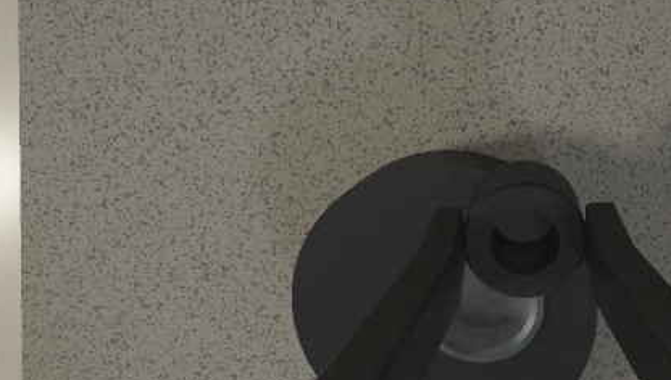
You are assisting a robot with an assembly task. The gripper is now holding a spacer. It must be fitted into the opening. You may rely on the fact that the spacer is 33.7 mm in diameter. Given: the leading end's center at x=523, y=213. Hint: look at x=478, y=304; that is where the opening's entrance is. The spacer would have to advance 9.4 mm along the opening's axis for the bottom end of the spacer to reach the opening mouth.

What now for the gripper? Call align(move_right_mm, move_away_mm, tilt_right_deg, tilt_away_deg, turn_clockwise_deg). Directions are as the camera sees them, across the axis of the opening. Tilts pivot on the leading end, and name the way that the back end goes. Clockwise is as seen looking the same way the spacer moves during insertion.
align(-7.5, 37.4, -4, -2, 0)
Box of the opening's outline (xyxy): [425, 254, 531, 351]
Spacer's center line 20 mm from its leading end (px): x=524, y=237
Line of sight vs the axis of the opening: 26°
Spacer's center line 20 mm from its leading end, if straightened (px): x=520, y=234
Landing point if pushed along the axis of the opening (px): x=525, y=205
